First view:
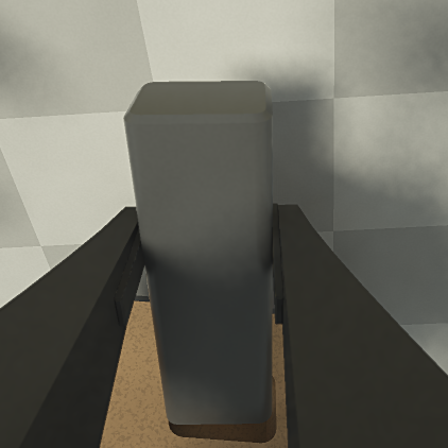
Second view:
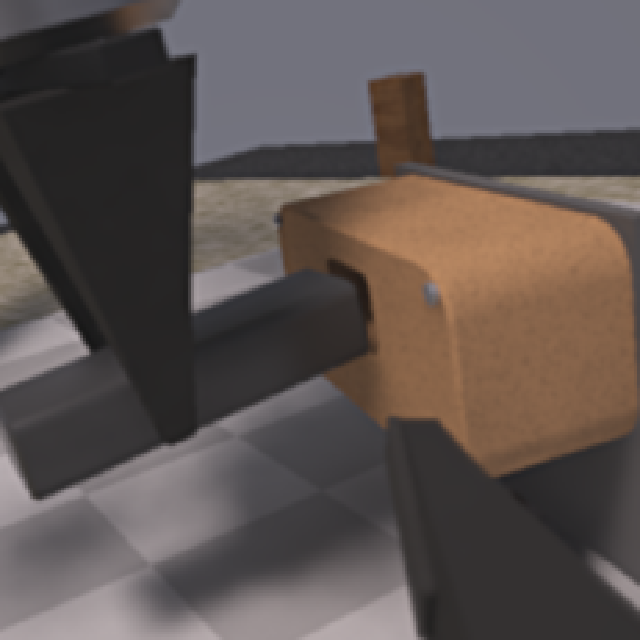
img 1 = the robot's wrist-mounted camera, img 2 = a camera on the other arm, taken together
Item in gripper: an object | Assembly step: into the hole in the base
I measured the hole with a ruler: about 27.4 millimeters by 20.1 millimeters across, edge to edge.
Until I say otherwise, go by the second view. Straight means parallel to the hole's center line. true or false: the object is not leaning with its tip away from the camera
false
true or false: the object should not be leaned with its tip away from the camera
true
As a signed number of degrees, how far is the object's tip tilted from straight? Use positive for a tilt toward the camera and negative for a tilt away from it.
-6°
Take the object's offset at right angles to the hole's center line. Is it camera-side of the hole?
Yes.
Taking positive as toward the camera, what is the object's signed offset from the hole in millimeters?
+1.2 mm
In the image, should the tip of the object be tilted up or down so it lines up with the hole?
down
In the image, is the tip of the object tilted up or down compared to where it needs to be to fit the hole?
up
